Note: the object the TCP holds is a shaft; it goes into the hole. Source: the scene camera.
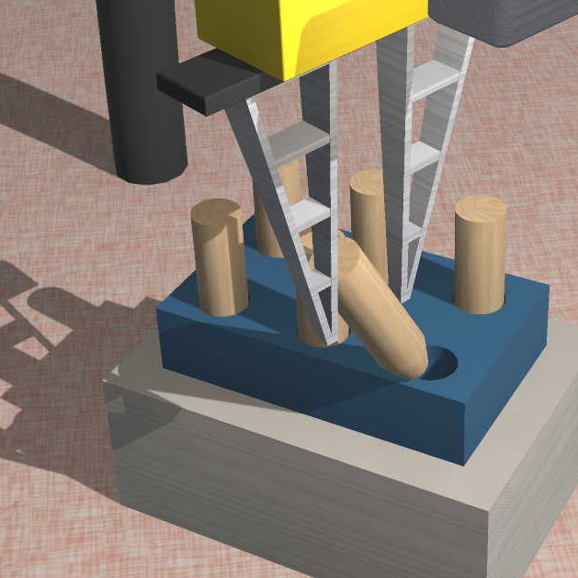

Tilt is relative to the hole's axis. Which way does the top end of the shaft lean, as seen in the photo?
Left
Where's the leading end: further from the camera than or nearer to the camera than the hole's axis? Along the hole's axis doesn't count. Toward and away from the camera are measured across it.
nearer
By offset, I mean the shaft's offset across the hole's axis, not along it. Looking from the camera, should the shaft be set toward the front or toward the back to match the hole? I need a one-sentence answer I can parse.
It should be set toward the back.
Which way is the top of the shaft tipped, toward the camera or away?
toward
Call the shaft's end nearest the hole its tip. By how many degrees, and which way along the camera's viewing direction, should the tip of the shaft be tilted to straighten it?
17° toward the camera
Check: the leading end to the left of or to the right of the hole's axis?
left
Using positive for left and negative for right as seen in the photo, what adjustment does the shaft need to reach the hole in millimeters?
-5.9 mm
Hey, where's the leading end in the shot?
(413, 365)
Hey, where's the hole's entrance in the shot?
(429, 362)
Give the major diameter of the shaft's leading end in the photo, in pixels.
33
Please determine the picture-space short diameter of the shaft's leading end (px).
25
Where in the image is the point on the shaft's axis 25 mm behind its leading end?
(384, 326)
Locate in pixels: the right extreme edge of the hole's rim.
(458, 362)
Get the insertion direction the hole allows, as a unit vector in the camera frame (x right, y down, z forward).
[0.04, 0.83, 0.55]
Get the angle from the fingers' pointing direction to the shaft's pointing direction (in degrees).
28
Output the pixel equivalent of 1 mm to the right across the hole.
2.8
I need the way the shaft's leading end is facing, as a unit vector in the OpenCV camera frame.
[0.45, 0.58, 0.68]
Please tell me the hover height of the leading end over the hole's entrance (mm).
4.5
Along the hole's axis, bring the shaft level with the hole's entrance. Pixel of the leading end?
(413, 375)
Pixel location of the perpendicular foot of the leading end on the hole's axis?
(429, 352)
